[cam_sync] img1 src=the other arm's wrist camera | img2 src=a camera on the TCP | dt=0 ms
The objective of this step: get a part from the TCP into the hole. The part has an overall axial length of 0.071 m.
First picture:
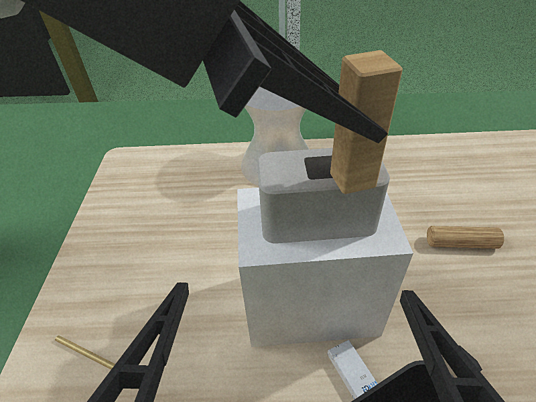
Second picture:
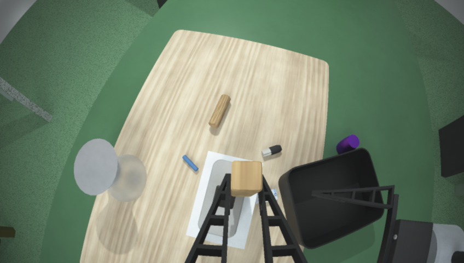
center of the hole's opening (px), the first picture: (323, 167)
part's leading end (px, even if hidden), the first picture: (352, 180)
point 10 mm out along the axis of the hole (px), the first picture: (324, 153)
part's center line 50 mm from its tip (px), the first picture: (365, 102)
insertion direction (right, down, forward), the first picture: [0.04, 0.71, 0.70]
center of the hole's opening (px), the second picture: (224, 197)
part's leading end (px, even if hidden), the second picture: (241, 186)
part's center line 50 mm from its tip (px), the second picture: (245, 179)
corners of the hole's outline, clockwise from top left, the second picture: (216, 184), (237, 189), (232, 209), (211, 204)
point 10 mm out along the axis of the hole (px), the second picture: (224, 196)
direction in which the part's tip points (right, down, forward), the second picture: [0.01, 0.37, 0.93]
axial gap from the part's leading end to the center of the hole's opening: 0.0 cm
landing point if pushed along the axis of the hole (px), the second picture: (241, 186)
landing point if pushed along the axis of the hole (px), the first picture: (352, 180)
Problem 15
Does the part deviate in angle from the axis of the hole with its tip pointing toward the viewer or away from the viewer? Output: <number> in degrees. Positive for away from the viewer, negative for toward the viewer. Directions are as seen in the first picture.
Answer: 0.0
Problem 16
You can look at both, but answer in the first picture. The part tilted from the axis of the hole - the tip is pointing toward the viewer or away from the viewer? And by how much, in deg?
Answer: 0.0°
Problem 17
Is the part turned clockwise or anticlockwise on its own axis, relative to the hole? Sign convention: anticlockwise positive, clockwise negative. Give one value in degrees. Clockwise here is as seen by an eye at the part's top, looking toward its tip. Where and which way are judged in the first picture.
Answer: 11.2
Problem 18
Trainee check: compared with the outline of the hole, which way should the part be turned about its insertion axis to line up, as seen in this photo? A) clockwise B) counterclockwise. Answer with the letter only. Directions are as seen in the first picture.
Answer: A
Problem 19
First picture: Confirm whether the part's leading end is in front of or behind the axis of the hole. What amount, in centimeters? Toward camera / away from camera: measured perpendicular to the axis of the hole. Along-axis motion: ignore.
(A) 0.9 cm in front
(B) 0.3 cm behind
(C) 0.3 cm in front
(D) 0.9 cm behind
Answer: A
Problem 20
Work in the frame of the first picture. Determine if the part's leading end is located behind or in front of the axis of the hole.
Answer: in front
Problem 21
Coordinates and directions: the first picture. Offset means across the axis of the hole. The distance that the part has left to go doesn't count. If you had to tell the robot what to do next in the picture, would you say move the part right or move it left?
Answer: I'd say move it left.
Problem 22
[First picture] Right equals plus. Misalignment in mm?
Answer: 18 mm
